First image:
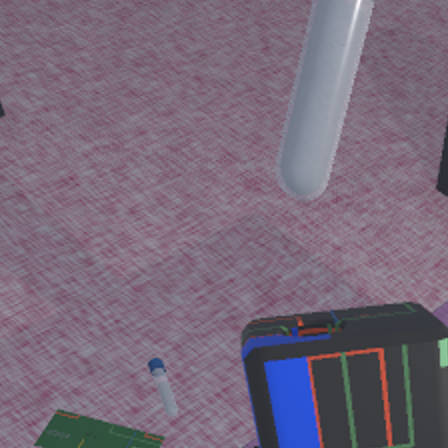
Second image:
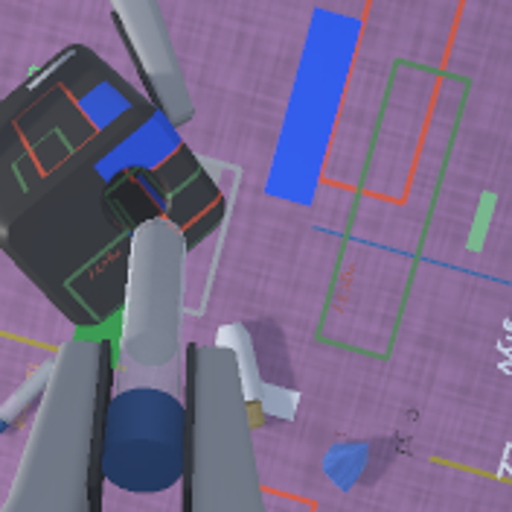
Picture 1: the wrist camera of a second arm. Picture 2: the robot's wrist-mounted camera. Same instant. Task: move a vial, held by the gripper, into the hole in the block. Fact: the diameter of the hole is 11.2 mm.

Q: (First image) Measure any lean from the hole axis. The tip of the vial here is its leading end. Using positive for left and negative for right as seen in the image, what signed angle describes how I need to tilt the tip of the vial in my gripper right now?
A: -23°

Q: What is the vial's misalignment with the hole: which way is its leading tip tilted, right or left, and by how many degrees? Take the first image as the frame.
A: Left, 23 degrees

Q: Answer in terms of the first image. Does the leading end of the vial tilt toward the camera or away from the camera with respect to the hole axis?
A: Toward

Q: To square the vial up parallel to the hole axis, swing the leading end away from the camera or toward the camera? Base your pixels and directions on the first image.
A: Away

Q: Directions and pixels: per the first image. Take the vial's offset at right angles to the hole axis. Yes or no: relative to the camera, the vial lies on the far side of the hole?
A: No

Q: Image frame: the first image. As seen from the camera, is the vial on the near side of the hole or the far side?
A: near

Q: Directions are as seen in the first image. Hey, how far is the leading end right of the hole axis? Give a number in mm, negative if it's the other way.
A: 0.2

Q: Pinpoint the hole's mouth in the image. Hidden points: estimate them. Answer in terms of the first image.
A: [313, 327]

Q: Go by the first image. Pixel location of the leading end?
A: [295, 198]

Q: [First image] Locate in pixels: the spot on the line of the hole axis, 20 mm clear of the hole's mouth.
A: [295, 203]

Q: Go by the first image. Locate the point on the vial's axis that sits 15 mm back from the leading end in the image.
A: [320, 97]

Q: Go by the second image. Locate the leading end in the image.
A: [159, 230]

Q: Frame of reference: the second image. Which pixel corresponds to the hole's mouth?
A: [136, 200]

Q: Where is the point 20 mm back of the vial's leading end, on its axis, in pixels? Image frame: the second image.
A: [153, 313]

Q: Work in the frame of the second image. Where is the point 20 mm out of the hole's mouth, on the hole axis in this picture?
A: [165, 237]

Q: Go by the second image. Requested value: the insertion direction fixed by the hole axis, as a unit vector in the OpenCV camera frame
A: [-0.34, -0.48, 0.81]

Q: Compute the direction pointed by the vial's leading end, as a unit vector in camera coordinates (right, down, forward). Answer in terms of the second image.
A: [-0.04, -0.73, 0.68]

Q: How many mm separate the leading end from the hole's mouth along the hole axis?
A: 20.8 mm

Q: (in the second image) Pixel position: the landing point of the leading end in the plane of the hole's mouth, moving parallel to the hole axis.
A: [130, 192]

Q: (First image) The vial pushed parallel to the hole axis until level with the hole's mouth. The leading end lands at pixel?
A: [314, 329]

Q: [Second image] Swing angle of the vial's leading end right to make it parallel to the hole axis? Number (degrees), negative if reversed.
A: -17

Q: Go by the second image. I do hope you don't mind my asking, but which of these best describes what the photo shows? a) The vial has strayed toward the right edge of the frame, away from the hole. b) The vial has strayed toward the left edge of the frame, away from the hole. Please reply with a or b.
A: b
